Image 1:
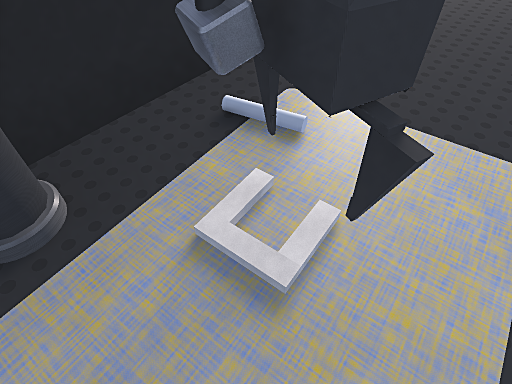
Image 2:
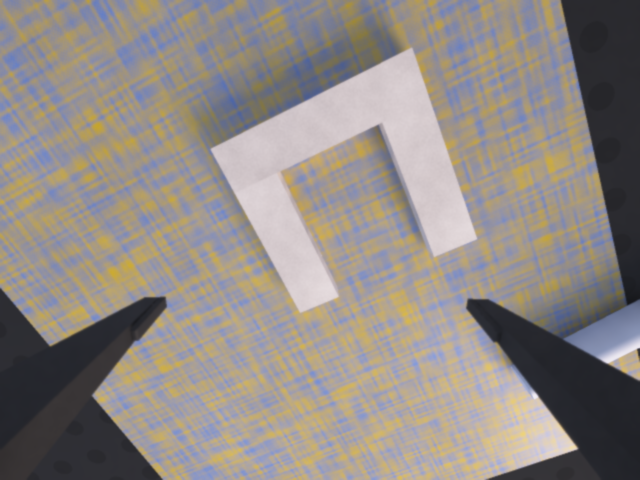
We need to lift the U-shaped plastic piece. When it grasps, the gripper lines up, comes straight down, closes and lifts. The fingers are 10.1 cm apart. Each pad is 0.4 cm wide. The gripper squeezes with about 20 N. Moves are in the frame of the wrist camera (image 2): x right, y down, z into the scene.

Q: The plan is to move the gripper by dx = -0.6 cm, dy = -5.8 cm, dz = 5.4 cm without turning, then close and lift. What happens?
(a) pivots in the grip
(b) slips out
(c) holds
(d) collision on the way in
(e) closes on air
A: d

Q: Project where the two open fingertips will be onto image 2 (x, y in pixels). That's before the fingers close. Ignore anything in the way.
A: (202, 164) and (406, 166)
